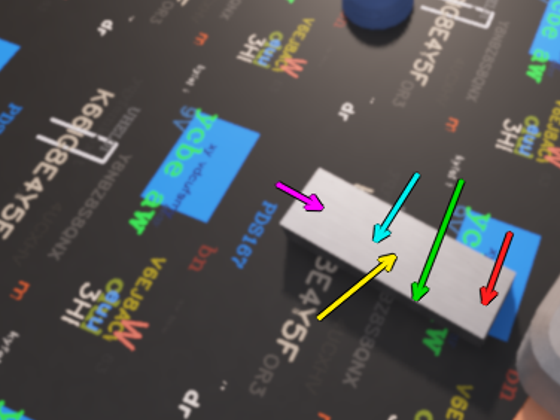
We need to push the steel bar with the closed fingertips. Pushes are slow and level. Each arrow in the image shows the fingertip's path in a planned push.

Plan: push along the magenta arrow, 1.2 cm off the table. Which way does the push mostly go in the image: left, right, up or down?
right

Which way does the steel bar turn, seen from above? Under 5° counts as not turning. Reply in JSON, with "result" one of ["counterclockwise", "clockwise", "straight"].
{"result": "straight"}
